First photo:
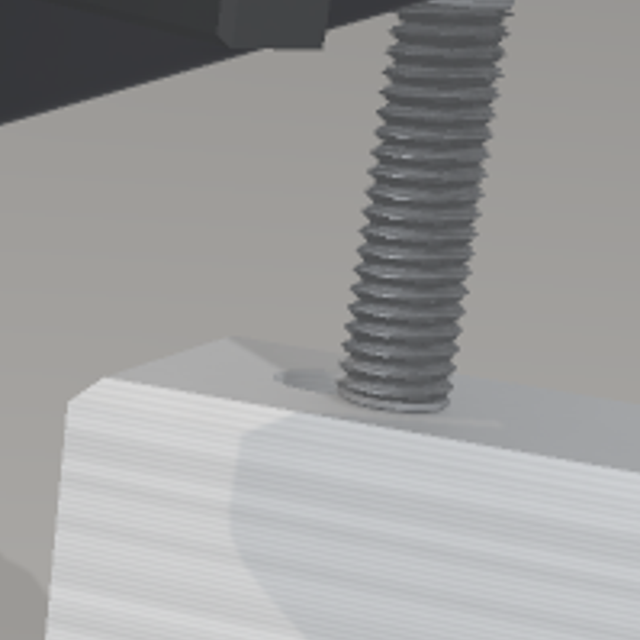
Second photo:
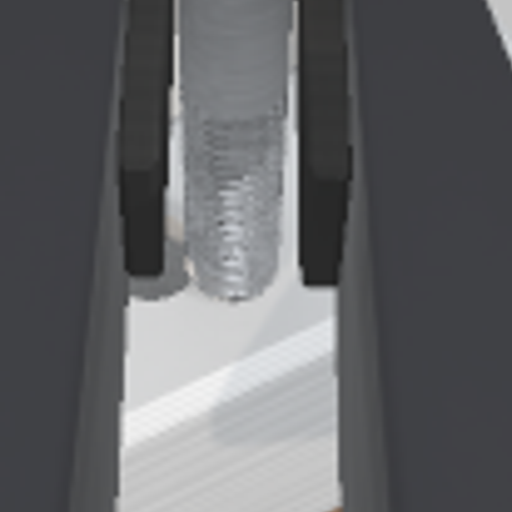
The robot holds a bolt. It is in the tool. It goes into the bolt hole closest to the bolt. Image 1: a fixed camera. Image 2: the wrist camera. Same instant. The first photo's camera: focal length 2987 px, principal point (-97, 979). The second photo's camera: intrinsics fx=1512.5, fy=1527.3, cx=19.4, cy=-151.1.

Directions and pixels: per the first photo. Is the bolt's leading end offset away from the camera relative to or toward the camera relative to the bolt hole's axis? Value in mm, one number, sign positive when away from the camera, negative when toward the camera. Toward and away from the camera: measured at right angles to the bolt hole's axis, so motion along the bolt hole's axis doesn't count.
-5.3
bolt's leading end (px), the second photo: (231, 261)
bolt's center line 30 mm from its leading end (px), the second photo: (234, 43)
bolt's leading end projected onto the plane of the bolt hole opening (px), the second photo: (231, 262)
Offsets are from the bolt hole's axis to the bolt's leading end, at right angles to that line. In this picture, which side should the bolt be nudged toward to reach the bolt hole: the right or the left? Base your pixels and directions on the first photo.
It should be nudged toward the left.
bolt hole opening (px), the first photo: (332, 382)
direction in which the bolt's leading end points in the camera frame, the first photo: [-0.09, 0.91, 0.41]
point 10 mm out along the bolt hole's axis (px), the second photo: (143, 191)
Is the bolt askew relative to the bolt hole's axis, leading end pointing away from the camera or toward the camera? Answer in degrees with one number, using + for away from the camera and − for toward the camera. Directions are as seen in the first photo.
1
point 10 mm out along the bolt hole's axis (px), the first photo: (350, 236)
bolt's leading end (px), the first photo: (392, 400)
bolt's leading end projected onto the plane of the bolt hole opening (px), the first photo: (391, 403)
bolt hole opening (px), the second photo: (150, 255)
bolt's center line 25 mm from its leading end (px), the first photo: (451, 16)
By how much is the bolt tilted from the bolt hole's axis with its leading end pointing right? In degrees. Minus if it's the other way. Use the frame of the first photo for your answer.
-1
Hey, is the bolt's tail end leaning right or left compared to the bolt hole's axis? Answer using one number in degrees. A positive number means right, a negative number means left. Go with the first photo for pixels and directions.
1
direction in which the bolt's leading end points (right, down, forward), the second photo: [0.09, 0.70, 0.71]
